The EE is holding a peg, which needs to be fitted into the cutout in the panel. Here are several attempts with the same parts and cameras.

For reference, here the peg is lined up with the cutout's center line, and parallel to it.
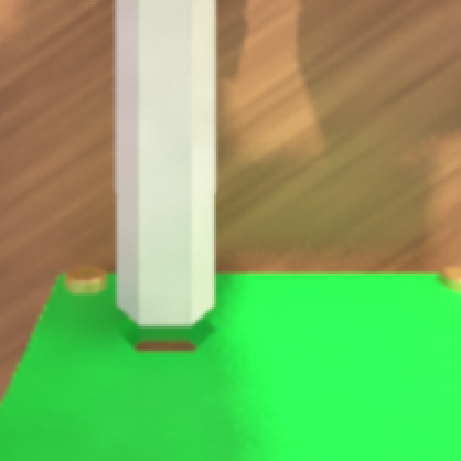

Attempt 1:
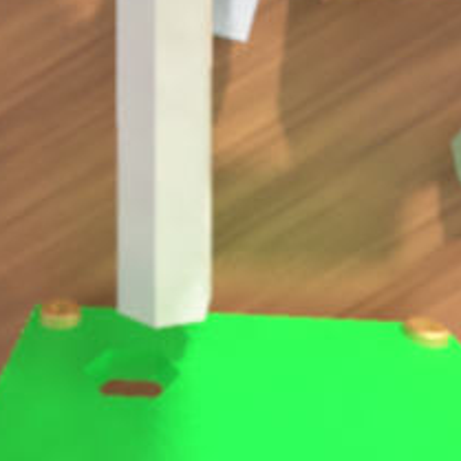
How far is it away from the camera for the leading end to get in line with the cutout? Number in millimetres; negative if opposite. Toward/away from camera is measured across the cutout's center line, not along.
2.6
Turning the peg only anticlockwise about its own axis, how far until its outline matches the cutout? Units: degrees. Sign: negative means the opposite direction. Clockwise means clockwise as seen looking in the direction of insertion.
-19
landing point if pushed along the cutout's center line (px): (161, 382)

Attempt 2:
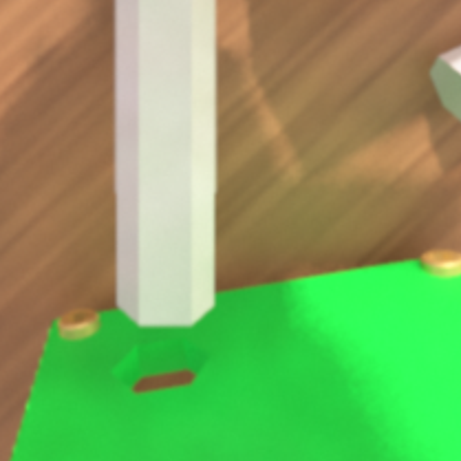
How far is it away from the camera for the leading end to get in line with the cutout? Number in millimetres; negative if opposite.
0.9
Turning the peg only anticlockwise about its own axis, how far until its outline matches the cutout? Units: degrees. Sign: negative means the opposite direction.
3
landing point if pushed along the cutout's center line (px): (174, 364)

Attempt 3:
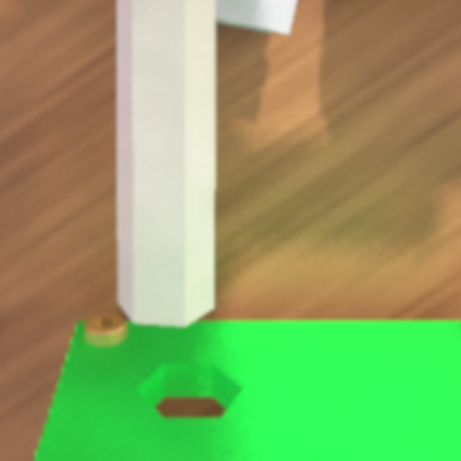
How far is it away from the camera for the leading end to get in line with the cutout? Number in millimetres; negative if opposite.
-2.4
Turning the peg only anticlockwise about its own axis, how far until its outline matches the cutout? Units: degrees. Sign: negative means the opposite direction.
8
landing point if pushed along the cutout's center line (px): (165, 378)

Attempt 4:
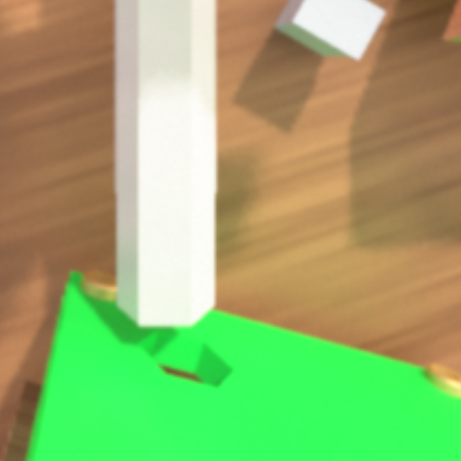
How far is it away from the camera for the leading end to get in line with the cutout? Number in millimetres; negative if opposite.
1.6
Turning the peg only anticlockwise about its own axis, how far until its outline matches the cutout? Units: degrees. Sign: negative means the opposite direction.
4
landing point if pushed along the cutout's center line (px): (151, 348)

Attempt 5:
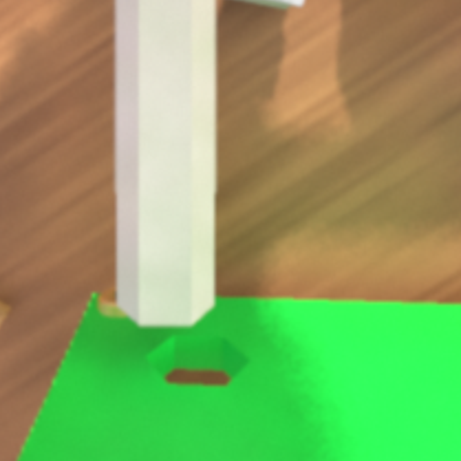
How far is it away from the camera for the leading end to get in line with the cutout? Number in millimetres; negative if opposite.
-2.1
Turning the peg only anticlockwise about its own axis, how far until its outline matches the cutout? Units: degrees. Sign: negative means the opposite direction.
-4
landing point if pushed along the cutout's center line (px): (165, 350)

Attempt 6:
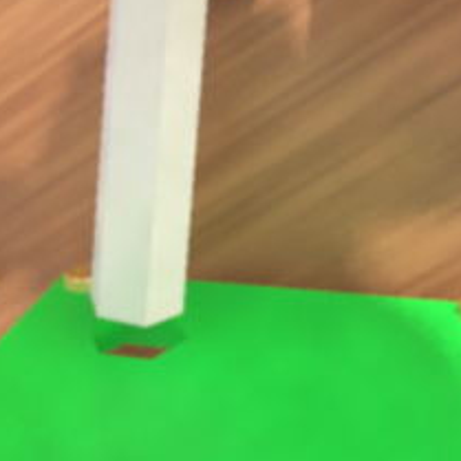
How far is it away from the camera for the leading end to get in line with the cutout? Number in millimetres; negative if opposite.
-0.2
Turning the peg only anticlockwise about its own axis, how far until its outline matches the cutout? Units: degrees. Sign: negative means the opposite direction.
5
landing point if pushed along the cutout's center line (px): (135, 333)

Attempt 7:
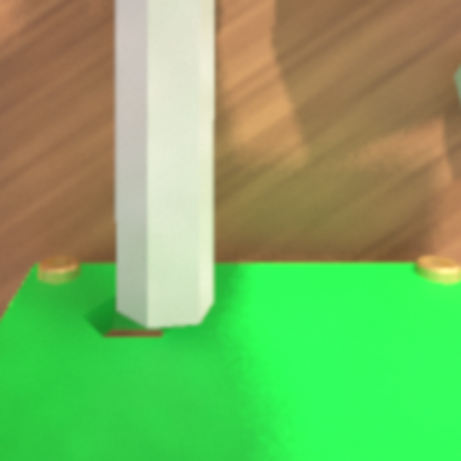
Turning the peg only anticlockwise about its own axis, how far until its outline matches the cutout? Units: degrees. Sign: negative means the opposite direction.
-11
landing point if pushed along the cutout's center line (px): (165, 315)
